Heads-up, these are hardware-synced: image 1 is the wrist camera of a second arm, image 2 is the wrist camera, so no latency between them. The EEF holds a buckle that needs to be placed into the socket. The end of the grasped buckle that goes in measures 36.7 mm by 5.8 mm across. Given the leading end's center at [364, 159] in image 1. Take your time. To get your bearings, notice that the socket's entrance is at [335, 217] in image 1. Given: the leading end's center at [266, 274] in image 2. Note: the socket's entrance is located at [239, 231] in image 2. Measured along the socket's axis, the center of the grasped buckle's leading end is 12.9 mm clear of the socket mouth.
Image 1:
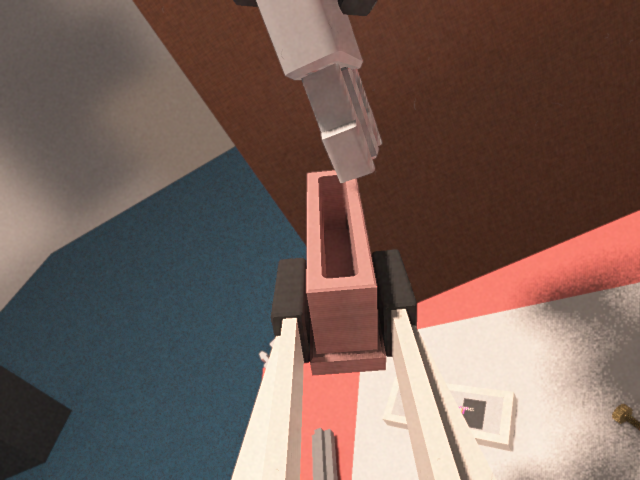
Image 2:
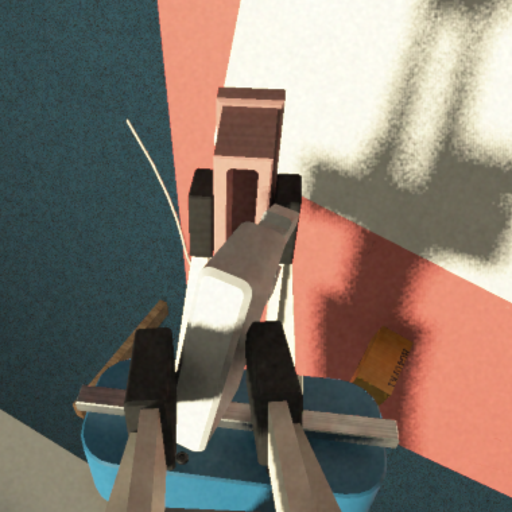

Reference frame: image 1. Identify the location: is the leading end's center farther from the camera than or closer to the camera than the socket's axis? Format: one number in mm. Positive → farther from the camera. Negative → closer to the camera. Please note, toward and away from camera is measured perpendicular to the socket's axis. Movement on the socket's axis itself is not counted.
+1
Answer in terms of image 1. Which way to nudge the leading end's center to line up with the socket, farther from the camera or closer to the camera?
closer
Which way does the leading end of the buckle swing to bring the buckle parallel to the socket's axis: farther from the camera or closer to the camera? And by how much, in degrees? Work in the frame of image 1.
farther, 19°
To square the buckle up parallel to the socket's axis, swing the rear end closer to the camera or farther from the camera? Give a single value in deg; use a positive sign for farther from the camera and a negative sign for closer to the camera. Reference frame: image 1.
-19
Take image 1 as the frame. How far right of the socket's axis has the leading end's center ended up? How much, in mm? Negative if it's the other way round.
+7
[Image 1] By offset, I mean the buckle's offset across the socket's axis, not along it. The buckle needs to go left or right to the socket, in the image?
Left
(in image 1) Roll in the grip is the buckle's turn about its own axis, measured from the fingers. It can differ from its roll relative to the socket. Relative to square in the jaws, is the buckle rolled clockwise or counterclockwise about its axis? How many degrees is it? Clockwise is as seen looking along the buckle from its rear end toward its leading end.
clockwise, 15°
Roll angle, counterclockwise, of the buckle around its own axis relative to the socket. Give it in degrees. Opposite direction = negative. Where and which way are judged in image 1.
-8
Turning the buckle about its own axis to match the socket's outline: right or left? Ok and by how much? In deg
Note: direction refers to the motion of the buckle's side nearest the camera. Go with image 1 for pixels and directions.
right, 8°
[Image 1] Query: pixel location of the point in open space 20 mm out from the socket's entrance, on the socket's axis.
[327, 130]
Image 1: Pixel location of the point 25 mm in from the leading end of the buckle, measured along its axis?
[318, 28]
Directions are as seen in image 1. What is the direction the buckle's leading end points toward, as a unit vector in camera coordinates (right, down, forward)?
[0.36, 0.89, 0.28]
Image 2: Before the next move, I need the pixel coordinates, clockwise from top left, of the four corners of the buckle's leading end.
[273, 203], [300, 213], [259, 334], [237, 325]
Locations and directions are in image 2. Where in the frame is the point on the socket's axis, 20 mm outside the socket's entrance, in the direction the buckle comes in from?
[231, 298]
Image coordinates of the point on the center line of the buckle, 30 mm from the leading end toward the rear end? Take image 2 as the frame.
[214, 351]
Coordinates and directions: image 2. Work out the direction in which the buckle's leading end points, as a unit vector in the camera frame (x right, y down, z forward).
[0.41, -0.49, 0.77]
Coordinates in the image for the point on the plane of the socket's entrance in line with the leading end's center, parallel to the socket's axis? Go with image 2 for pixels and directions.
[269, 231]
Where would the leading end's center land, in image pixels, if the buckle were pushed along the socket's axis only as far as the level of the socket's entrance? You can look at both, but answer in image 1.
[366, 213]
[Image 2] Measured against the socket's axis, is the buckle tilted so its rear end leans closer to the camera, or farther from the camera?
closer
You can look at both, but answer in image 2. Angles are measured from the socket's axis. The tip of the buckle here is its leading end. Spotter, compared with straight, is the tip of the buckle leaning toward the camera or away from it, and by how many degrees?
Away from the camera, 20°
